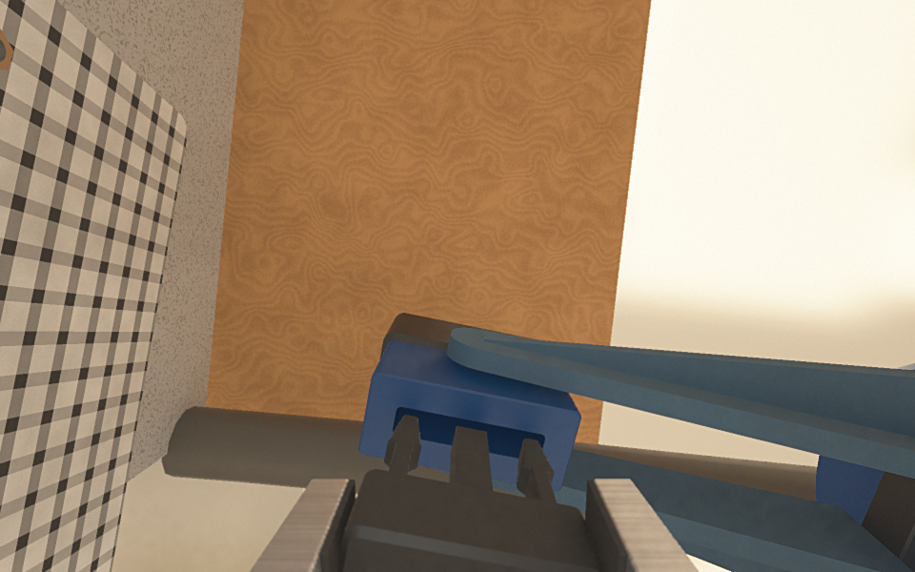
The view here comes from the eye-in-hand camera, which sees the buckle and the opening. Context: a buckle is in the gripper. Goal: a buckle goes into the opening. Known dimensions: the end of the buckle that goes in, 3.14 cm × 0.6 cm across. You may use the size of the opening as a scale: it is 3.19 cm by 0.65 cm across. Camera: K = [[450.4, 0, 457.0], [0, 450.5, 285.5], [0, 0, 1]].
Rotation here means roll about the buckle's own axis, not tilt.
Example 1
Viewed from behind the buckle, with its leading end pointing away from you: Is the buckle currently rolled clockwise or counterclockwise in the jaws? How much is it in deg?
clockwise, 12°

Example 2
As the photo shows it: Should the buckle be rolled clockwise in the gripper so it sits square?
no

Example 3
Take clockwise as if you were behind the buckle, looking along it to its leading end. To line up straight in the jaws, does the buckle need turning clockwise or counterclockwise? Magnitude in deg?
counterclockwise, 12°

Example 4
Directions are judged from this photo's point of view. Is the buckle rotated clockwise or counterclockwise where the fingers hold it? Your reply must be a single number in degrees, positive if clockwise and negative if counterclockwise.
12
